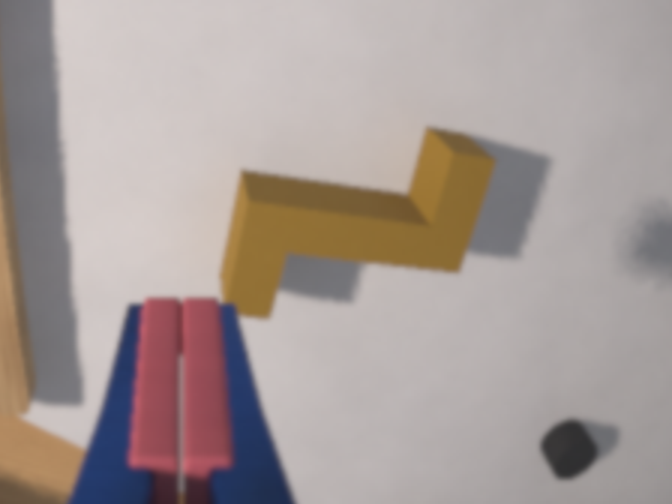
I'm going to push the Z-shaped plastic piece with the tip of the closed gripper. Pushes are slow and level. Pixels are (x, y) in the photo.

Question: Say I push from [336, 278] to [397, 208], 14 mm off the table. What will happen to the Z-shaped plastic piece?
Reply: It slides, and turns counterclockwise by about 10° (seen from above).
